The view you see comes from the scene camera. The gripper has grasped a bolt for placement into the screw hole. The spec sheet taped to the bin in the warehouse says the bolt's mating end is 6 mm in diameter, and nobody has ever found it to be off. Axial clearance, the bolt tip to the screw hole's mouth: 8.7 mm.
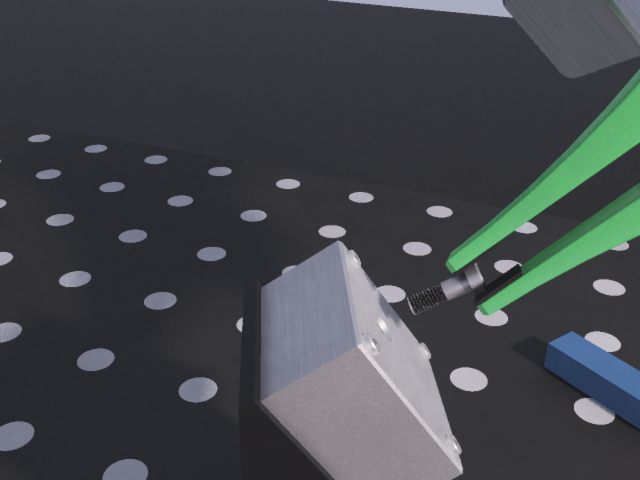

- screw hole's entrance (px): (383, 327)
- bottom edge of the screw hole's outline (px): (389, 337)
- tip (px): (410, 306)
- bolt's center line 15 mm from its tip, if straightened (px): (454, 280)
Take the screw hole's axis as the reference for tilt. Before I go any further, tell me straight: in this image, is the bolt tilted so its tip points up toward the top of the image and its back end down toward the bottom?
Yes
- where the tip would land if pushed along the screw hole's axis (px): (385, 320)
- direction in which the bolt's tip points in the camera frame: [-0.89, 0.41, 0.19]
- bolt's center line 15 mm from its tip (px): (457, 286)
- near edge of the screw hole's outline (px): (381, 329)
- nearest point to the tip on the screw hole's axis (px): (409, 312)
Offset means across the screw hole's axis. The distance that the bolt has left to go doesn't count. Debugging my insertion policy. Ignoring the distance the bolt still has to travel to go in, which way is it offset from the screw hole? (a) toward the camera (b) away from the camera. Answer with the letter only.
b
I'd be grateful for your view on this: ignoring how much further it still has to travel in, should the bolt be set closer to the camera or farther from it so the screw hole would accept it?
closer
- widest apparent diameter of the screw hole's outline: 23 px
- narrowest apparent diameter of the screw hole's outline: 5 px
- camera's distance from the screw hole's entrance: 21.8 cm
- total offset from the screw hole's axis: 8.3 mm
